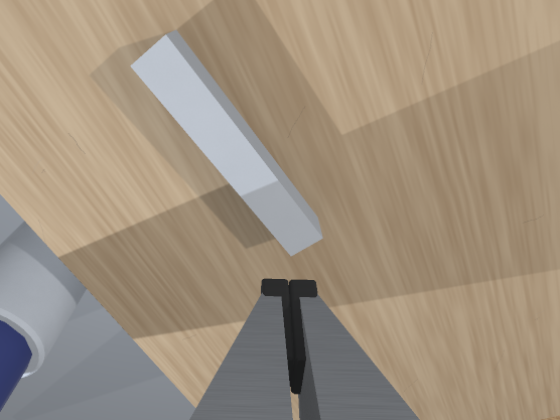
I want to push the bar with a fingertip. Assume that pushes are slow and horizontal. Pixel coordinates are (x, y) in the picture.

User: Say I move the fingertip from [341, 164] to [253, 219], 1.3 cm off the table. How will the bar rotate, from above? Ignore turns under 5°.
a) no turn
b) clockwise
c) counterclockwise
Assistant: b
